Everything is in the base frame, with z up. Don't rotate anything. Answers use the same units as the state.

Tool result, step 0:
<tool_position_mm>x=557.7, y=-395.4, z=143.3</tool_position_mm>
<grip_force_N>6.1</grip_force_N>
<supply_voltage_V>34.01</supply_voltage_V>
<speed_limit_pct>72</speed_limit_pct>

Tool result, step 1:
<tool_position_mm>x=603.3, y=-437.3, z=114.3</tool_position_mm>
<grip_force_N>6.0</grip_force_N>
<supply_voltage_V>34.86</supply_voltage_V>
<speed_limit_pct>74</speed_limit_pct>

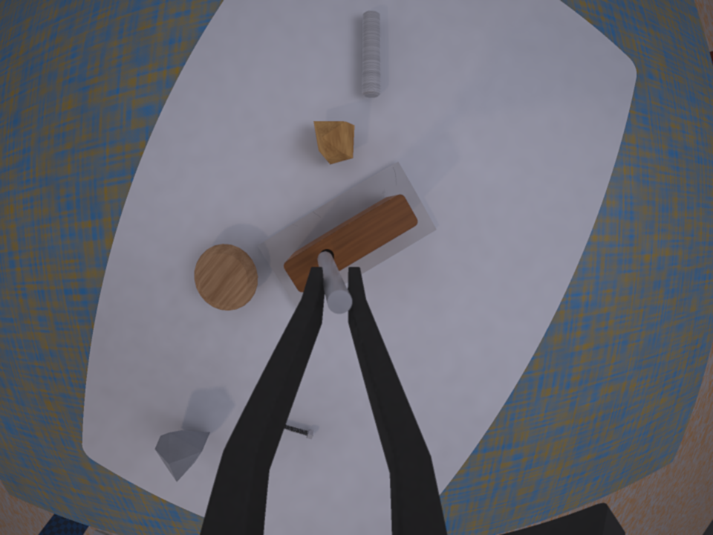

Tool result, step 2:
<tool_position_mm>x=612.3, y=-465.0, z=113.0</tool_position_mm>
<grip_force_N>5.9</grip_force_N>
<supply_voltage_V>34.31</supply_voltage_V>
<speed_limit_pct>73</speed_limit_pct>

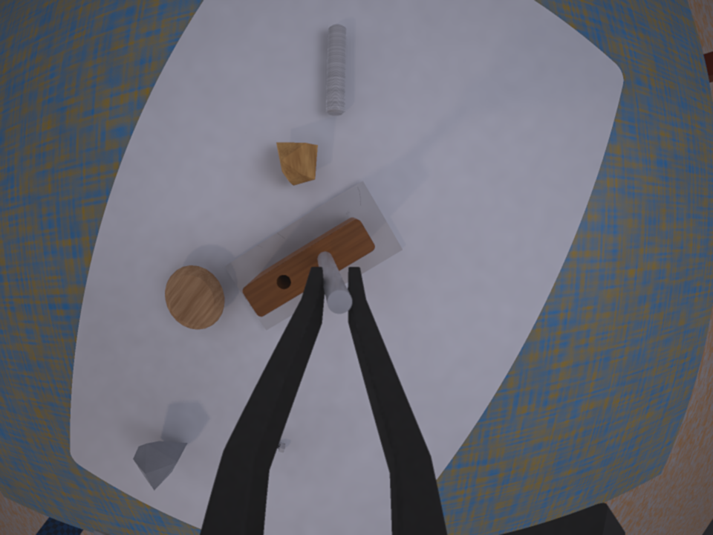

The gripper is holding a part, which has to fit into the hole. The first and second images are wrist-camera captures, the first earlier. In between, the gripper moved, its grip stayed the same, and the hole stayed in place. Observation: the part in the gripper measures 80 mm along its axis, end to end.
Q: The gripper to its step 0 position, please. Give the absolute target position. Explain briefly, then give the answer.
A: Now at x=612.3, y=-465.0, z=113.0
Move by x=-54.6, y=69.6, z=30.3
x: 612.3 - 54.6 = 557.7
y: -465.0 + 69.6 = -395.4
z: 113.0 + 30.3 = 143.3
Answer: x=557.7, y=-395.4, z=143.3

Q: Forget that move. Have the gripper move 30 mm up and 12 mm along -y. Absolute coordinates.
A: x=612.3, y=-477.0, z=143.0

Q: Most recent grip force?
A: 5.9 N
